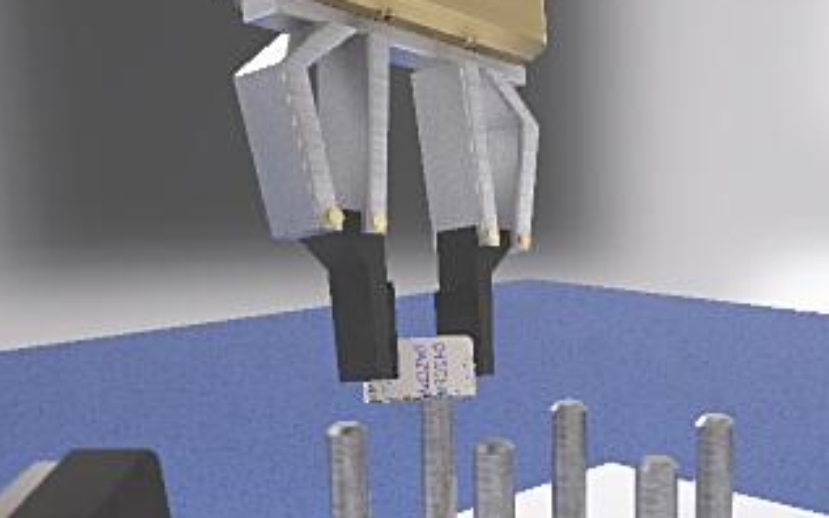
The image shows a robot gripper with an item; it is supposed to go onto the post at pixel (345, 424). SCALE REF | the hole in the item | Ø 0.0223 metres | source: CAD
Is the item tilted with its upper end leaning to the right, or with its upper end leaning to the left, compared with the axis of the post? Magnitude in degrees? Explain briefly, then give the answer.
Lower end at [420, 398]
10 mm back along its center line: [418, 363]
If it were straight, that would be at [419, 364]
The difference has a component of 0.5 px to the left
At about 3.57 px/mm, that's 0.5 / 3.57 = 0.1 mm
Its upper end leans asin(0.1 / 10) = 1° that way, so its lower end points to the right
Final answer: left, 1°
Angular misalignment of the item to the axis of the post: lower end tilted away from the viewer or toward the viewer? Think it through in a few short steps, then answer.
If it were straight, the item would be seen about 77° from end-on
It's seen about 90° from end-on
Its upper end leans 90 - 77 = 13° away from the viewer, so its lower end points toward the viewer
Final answer: toward
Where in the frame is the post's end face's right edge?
[358, 423]
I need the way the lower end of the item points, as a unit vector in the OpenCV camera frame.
[0.07, 1.00, -0.04]
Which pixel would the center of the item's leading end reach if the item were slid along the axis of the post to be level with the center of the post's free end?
[421, 419]
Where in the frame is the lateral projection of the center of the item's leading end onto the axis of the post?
[344, 402]
